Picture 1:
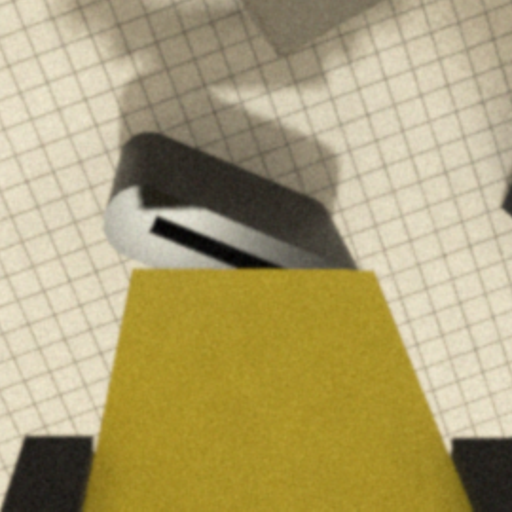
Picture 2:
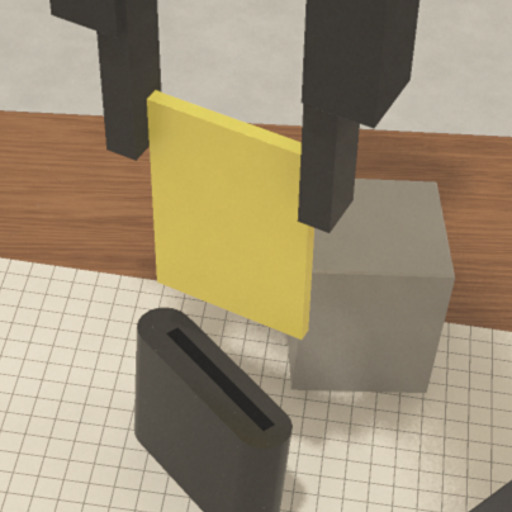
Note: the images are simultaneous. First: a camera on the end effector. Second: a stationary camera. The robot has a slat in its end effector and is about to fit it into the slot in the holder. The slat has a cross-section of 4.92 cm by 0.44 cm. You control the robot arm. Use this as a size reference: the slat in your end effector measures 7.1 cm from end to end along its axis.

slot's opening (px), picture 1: (249, 263)
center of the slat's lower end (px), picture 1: (253, 278)
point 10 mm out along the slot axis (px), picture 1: (252, 281)
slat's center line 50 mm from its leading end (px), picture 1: (270, 448)
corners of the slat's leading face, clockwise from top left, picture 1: (132, 267), (373, 269), (372, 288), (132, 287)
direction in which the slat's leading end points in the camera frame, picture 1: [-0.01, -0.24, 0.97]
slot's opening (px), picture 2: (219, 377)
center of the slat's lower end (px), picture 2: (231, 306)
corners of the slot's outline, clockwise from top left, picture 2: (165, 333), (178, 327), (275, 424), (263, 431)
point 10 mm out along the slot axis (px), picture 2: (221, 355)
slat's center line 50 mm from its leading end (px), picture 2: (232, 182)
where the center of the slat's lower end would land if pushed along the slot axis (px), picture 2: (226, 361)
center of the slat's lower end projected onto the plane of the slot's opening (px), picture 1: (243, 233)
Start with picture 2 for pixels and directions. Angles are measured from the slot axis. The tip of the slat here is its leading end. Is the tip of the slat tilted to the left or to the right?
The tip is tilted to the right.
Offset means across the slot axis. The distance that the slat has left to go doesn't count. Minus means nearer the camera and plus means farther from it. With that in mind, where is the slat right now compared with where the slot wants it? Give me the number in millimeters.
+7.2 mm
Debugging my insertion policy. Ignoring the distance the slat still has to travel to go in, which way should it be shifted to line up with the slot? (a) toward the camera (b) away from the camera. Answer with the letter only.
a
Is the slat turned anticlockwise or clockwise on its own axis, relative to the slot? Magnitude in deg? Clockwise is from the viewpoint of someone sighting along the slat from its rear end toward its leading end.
anticlockwise, 24°
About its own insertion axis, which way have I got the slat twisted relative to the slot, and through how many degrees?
Counterclockwise, through 24 degrees.
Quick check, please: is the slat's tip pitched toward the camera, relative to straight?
No
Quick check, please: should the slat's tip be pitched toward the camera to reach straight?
Yes
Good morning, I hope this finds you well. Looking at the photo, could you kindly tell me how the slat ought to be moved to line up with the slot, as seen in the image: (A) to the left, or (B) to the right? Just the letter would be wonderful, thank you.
A
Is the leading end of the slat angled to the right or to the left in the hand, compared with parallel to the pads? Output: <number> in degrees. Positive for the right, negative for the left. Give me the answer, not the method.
0
